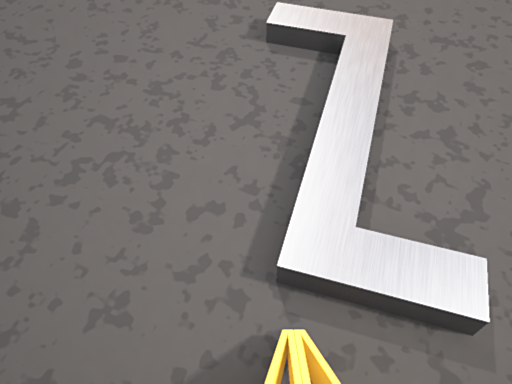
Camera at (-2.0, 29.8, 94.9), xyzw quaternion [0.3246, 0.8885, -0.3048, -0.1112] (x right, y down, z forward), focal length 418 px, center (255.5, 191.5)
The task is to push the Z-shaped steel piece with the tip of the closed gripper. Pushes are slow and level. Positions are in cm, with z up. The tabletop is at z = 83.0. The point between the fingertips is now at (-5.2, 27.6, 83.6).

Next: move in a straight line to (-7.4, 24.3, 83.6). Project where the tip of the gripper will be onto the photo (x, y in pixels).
(272, 220)

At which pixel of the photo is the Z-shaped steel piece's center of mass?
(347, 122)

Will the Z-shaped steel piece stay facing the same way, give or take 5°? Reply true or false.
false
